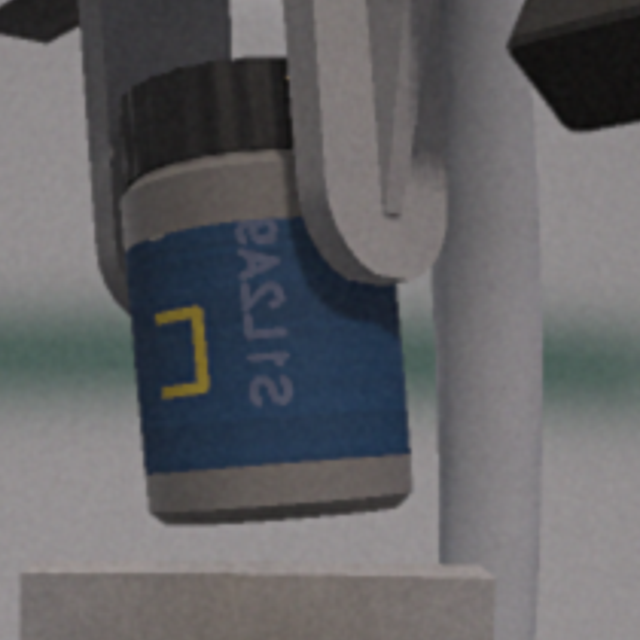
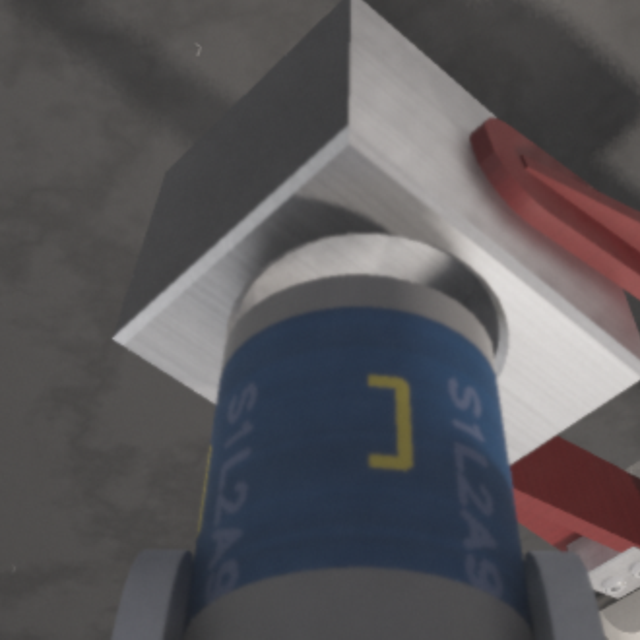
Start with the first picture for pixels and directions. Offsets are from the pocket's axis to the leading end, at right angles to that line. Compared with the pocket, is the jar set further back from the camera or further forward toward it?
Further back
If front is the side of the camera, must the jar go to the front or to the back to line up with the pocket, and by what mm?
To the front, 4.4 mm.
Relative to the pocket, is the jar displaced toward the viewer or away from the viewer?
Away from the viewer
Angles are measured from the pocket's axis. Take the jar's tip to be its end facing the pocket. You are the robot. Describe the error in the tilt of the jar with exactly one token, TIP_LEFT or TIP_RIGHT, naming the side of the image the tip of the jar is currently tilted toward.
TIP_RIGHT
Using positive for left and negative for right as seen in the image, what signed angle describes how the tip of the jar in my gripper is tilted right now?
-5°
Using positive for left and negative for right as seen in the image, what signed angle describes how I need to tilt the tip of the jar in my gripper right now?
5°
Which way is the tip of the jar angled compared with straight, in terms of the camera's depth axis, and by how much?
Away from the camera, 5°
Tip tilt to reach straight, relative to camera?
5° toward the camera.
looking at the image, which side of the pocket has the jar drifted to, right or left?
right
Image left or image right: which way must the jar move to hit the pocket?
Image left
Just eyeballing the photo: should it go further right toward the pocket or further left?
It should go further left.
